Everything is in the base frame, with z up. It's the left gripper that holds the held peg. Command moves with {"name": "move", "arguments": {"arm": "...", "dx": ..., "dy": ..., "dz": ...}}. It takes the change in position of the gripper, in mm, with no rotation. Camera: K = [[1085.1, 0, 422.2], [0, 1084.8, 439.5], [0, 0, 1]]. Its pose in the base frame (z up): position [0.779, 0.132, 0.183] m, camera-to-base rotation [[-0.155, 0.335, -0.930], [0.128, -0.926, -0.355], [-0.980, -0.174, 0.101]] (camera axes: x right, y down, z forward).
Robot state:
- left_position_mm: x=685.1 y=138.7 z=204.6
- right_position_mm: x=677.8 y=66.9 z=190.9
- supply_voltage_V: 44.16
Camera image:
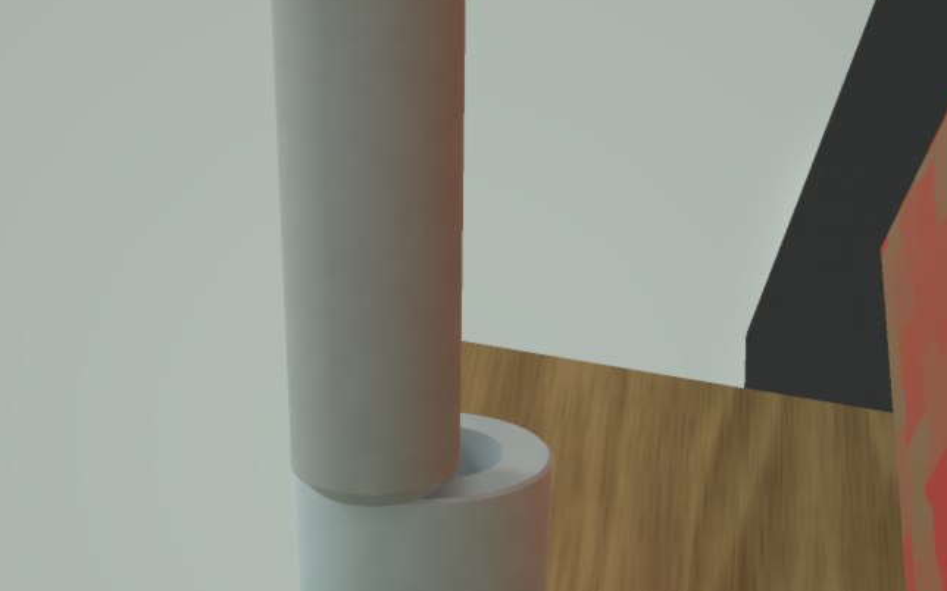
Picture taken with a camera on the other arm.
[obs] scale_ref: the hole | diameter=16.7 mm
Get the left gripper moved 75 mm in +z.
{"name": "move", "arguments": {"arm": "left", "dx": 0.0, "dy": 0.0, "dz": 75.0}}

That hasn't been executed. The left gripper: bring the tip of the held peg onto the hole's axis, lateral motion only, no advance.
{"name": "move", "arguments": {"arm": "left", "dx": -9.6, "dy": 0.4, "dz": -2.9}}
